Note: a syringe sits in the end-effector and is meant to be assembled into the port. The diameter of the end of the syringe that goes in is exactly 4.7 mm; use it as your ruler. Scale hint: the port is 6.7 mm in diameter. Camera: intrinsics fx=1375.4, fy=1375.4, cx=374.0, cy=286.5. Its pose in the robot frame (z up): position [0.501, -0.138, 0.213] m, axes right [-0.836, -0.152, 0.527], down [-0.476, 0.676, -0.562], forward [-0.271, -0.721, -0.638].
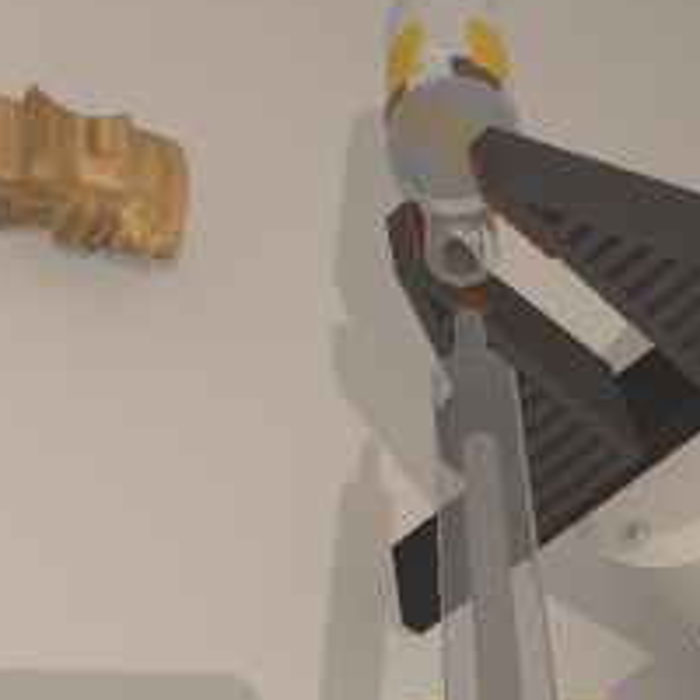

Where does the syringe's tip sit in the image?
[468, 318]

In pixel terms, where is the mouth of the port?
[462, 256]

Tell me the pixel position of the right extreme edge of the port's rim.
[484, 254]

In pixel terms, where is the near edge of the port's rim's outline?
[461, 237]

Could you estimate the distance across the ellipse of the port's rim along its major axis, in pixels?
44 px

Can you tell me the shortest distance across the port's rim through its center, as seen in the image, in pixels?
38 px

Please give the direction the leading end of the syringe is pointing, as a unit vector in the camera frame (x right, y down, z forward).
[0.01, -0.51, 0.86]

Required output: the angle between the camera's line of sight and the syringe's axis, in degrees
32.2°

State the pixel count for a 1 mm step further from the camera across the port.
5.7

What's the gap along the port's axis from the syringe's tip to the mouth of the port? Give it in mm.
17.9 mm

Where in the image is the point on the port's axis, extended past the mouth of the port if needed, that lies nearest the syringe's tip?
[468, 318]

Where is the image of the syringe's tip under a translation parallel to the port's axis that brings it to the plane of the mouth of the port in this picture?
[462, 256]

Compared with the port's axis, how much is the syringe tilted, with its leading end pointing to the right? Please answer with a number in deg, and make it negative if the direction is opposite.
0.0

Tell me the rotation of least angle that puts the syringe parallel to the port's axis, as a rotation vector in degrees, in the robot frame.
[0, 0, 0]

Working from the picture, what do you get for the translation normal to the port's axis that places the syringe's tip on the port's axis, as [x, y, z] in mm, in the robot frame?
[0.0, 0.0, 0.0]

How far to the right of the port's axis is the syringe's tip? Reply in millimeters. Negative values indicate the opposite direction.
0.0

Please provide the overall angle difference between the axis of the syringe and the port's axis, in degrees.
0.0°
